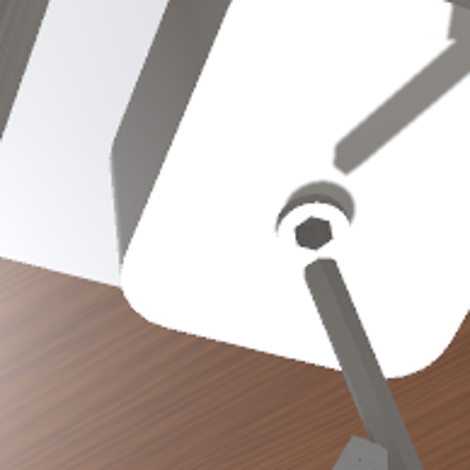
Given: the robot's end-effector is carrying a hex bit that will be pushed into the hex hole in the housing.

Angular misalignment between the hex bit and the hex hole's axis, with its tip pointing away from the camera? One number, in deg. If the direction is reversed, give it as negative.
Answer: -21.6
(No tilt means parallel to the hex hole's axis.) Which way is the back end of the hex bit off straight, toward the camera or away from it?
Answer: Away from the camera, by 21.6°.
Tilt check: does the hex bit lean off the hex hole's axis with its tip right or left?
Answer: left
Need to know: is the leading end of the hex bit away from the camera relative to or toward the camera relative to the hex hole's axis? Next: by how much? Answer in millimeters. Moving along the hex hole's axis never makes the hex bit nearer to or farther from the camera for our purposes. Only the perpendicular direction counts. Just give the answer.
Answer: 0 mm
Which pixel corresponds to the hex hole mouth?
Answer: (313, 233)
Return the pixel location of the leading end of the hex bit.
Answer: (318, 267)
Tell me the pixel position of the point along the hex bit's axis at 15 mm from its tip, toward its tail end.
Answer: (359, 365)
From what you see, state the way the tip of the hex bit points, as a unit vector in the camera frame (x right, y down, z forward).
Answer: [-0.35, -0.83, 0.45]
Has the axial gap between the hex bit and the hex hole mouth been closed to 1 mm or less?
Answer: no
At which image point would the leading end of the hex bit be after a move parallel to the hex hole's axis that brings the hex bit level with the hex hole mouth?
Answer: (310, 232)
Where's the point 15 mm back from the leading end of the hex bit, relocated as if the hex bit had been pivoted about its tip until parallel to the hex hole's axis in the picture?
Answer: (337, 340)
